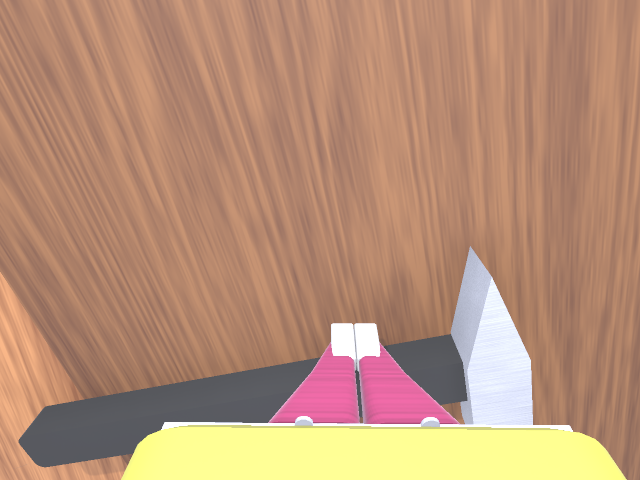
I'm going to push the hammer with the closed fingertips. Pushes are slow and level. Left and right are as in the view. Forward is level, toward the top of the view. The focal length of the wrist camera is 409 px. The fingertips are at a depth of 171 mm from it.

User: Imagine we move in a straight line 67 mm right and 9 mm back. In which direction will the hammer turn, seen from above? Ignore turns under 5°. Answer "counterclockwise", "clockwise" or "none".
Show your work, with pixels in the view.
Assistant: The push goes from (353, 329) to (510, 349).
In the view, it goes mostly right.
The center of mass is at (455, 376).
The push's line passes above the center of mass.
Pushing right, above the center of mass, turns it clockwise.
Answer: clockwise

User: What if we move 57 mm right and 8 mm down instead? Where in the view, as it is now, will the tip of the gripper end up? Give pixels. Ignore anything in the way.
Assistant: (483, 319)

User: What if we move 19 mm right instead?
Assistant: (398, 330)
